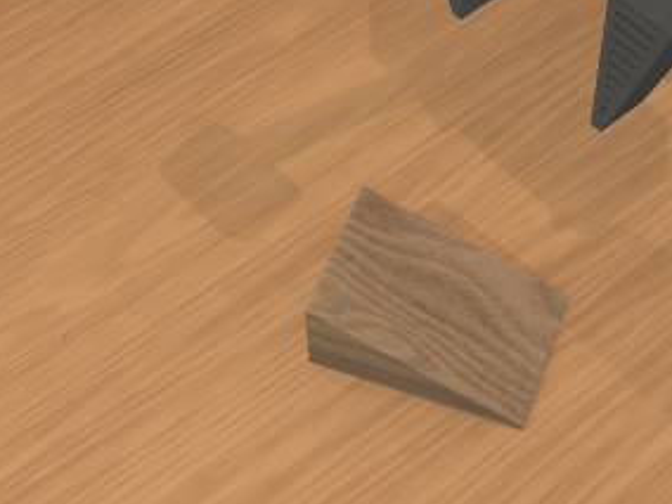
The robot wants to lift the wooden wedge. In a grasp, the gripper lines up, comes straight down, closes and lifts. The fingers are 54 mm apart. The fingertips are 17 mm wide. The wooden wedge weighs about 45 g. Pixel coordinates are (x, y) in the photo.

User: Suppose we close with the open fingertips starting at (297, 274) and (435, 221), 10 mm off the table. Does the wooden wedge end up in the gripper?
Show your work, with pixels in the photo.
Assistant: Way in: clear.
The fingers overlap it by 23 mm from their tips.
They meet a corner or a slope.
That's too steep for friction to hold.
Answer: No
